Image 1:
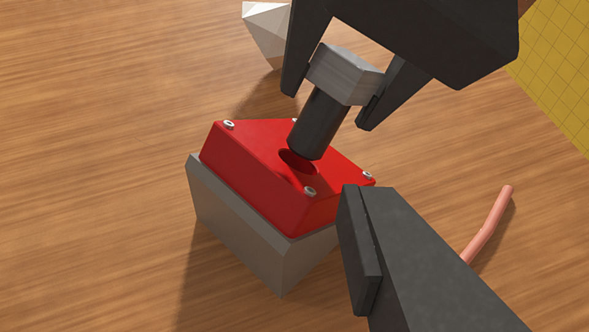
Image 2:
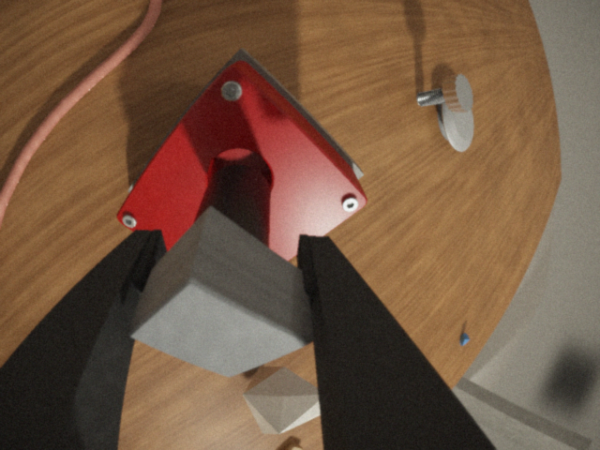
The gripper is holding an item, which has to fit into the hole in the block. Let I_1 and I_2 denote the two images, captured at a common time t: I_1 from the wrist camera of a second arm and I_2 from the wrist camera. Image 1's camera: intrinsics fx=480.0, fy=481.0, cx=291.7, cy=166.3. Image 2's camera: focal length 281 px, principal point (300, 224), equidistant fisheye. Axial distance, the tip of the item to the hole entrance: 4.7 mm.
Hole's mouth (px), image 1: (298, 161)
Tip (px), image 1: (301, 151)
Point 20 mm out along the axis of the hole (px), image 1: (318, 125)
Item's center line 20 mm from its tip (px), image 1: (322, 115)
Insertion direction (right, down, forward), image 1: [-0.45, 0.81, 0.38]
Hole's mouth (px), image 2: (239, 180)
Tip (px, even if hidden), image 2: (239, 190)
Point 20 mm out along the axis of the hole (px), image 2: (230, 220)
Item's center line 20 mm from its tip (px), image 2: (230, 234)
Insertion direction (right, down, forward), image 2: [-0.07, -0.62, 0.78]
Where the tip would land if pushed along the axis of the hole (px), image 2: (241, 181)
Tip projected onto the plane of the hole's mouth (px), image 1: (297, 160)
